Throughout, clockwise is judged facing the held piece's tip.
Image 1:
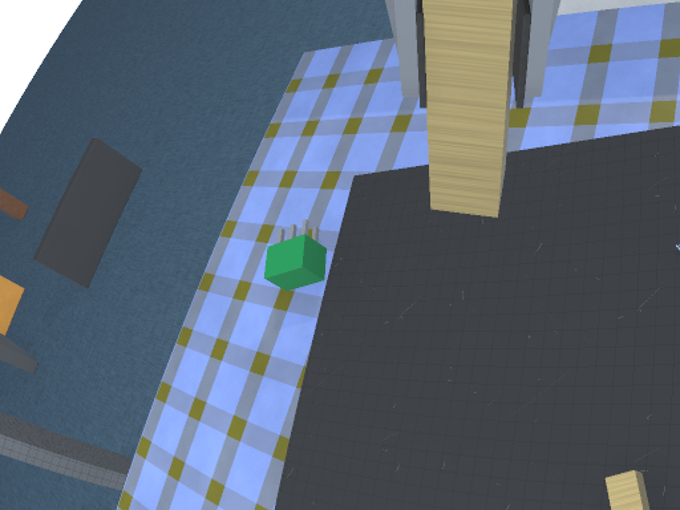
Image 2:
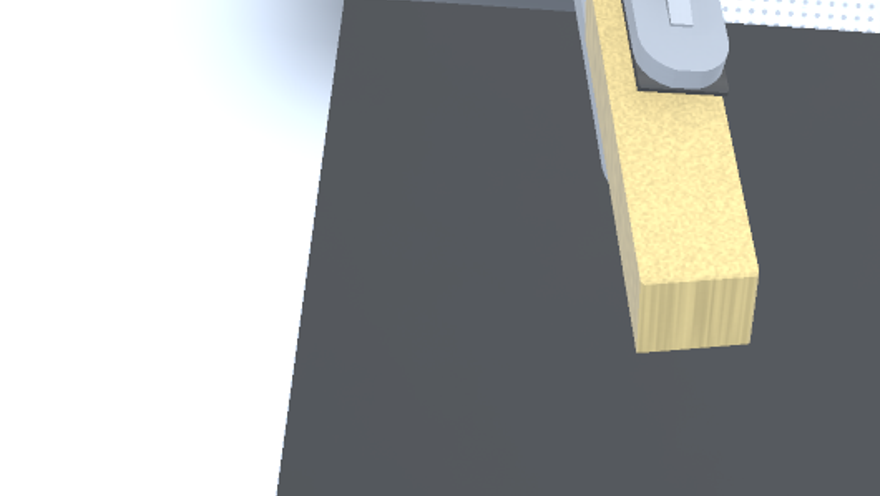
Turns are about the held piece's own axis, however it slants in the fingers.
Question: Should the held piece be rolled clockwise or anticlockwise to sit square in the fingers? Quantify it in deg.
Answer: Clockwise, 9°
